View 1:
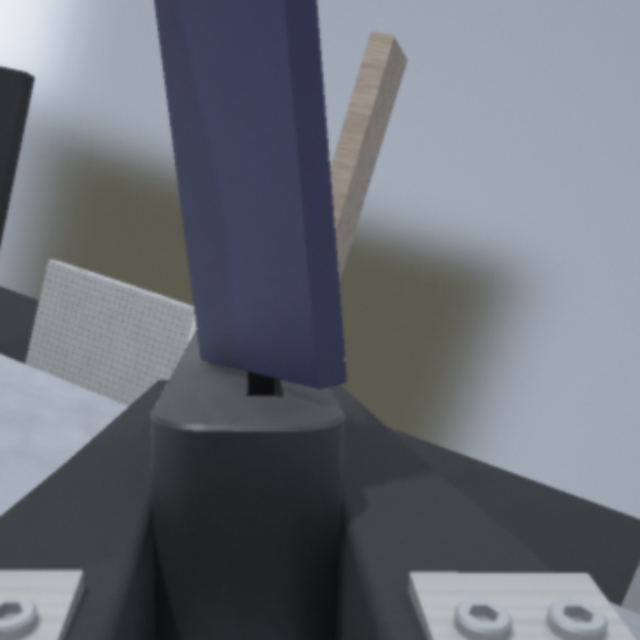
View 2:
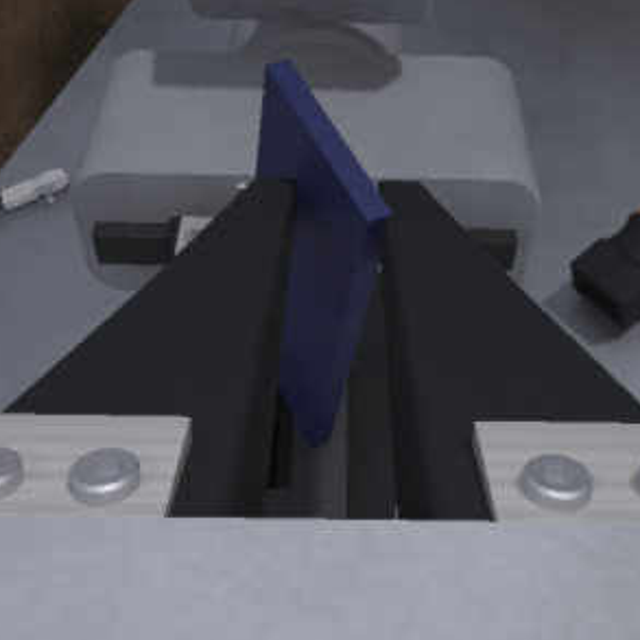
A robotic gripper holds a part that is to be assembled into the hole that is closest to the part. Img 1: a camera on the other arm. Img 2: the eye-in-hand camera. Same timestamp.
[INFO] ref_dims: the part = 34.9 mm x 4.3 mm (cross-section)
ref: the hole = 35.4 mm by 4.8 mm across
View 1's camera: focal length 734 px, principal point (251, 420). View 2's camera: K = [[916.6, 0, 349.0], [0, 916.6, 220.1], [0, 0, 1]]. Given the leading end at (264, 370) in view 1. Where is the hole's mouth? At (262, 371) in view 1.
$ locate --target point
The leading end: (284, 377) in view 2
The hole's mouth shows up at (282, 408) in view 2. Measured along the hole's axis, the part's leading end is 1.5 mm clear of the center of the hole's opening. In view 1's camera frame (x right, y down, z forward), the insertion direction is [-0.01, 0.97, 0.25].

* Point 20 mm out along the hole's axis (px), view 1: (264, 236)
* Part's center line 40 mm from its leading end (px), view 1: (231, 67)
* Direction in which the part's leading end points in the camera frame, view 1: [0.11, 0.96, 0.25]
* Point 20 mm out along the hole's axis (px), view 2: (279, 361)
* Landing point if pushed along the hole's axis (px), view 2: (284, 380)
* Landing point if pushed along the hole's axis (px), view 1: (263, 380)

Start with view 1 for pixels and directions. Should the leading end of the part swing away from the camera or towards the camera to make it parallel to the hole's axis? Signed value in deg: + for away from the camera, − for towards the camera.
-1

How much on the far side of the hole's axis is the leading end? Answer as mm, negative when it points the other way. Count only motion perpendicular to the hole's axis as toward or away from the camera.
-6.8

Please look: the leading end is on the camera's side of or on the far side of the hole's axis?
Camera's side

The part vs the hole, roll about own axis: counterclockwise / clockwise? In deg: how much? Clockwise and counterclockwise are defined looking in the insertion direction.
Counterclockwise, 28°

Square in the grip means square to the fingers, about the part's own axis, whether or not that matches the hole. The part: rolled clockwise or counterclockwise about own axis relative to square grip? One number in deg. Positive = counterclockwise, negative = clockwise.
28
